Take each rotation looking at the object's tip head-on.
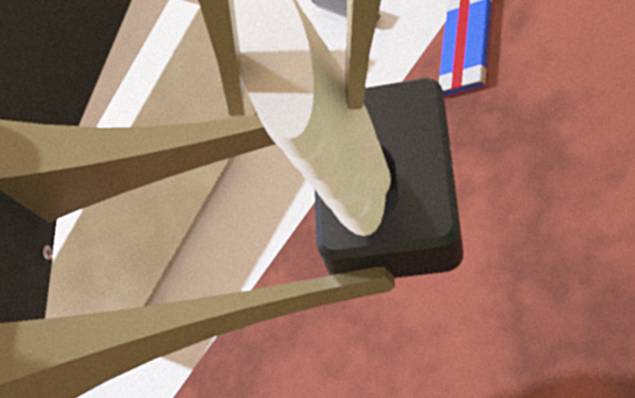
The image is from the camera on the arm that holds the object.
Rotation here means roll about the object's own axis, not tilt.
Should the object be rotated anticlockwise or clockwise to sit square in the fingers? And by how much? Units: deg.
anticlockwise, 11°

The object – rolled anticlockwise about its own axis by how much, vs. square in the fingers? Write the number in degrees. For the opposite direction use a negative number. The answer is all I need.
-11
